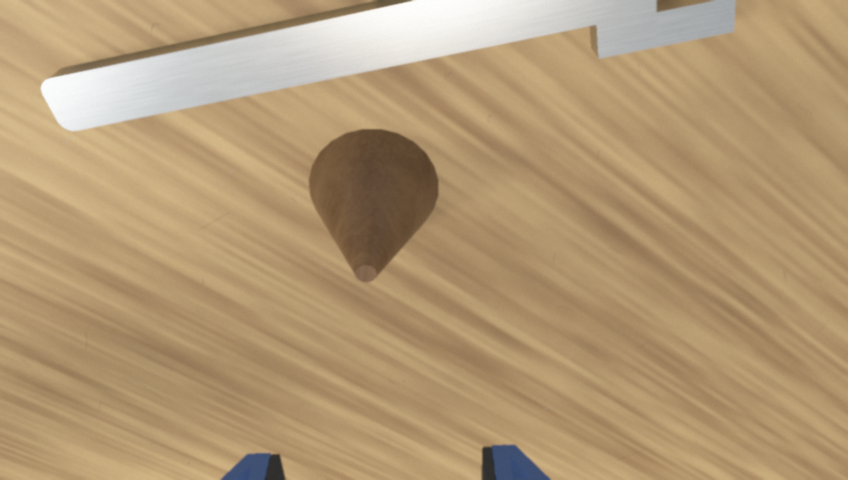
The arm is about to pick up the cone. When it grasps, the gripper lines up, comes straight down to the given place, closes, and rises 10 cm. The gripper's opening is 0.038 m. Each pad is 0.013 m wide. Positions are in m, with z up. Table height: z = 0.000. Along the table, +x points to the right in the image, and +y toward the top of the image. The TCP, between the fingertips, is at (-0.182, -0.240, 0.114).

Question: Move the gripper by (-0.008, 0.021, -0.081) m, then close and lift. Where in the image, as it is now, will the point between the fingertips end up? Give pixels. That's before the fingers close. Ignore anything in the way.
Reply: (362, 177)

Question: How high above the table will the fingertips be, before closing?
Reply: 0.033 m

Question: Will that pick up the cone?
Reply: No.

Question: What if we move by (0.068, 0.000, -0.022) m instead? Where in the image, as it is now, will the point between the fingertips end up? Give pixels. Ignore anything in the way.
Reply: (692, 384)

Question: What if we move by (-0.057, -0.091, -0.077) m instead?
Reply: (241, 456)

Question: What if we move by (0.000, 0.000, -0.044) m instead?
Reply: (389, 321)

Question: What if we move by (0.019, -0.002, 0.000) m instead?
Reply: (482, 476)

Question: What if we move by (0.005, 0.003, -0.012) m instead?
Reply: (408, 416)

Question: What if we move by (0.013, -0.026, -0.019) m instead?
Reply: (442, 475)
